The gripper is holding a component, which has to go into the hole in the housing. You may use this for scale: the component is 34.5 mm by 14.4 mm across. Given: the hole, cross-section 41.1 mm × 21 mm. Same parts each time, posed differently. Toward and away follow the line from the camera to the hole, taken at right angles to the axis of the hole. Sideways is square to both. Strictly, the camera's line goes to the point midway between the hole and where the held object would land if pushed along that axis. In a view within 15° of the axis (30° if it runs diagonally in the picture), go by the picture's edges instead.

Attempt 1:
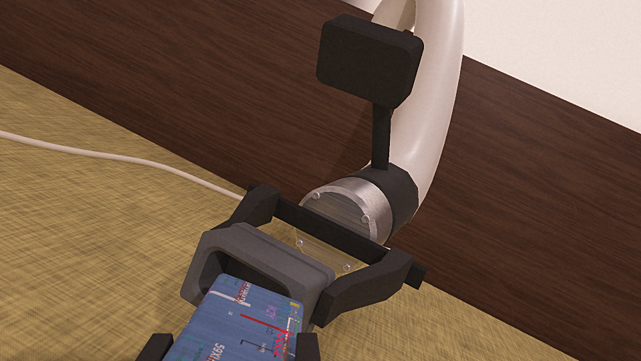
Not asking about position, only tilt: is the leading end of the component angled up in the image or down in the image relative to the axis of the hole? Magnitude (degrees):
up, 17°
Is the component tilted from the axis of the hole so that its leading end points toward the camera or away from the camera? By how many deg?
away, 14°
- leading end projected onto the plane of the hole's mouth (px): (267, 298)

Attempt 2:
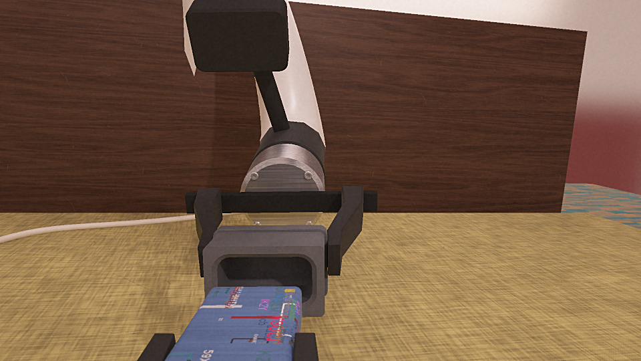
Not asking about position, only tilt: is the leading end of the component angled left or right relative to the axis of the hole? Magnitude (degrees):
0°
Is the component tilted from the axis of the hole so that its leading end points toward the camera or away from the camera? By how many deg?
0°
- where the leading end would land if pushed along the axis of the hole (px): (264, 282)

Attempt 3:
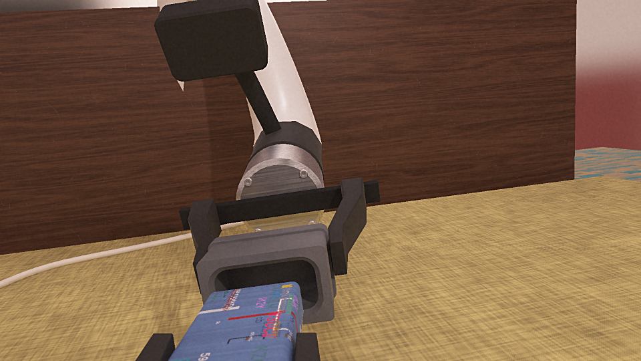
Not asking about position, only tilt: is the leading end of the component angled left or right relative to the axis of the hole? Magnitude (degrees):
0°
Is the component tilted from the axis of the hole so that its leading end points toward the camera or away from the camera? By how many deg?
0°
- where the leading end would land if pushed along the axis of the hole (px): (260, 293)

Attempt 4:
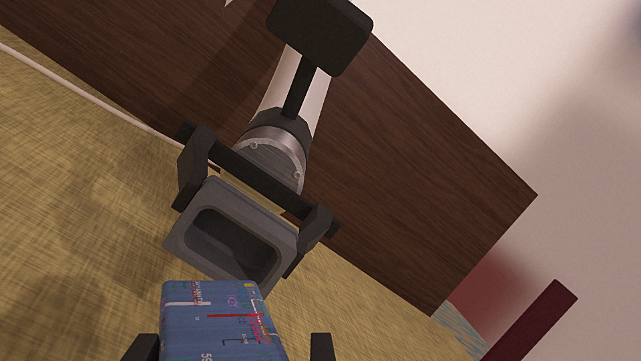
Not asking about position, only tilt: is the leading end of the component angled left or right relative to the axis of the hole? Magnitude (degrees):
left, 14°
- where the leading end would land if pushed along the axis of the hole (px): (221, 266)

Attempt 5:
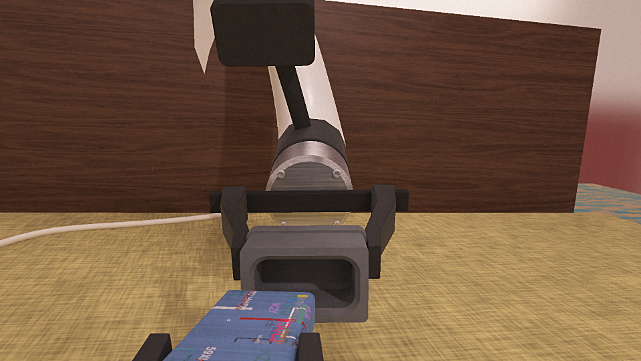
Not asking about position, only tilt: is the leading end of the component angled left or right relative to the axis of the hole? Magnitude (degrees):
right, 6°
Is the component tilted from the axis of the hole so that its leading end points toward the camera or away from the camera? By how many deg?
away, 2°
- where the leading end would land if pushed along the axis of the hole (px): (273, 295)

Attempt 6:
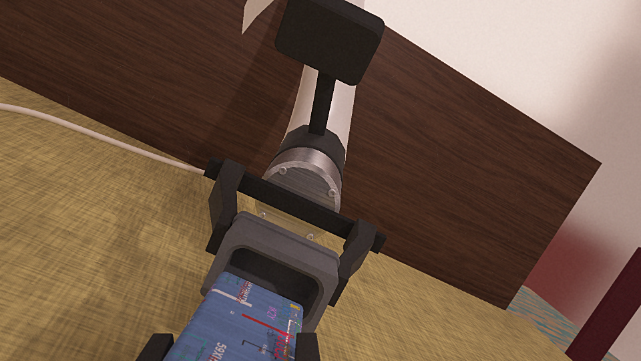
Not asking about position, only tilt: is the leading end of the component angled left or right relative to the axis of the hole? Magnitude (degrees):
0°
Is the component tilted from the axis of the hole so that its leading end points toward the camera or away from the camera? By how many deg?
0°
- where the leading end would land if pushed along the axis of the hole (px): (263, 284)

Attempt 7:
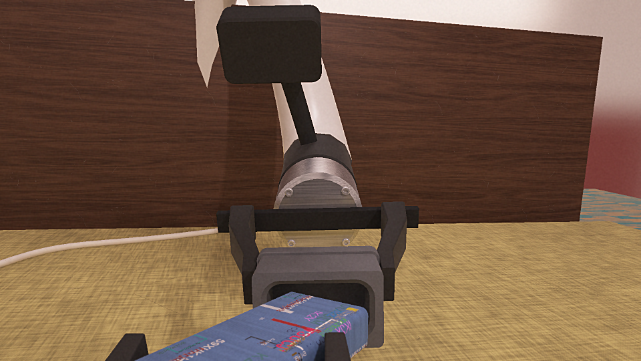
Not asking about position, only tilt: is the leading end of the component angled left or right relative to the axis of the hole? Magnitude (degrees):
right, 32°
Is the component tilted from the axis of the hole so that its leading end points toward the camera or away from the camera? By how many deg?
away, 3°
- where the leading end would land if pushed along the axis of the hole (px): (325, 303)
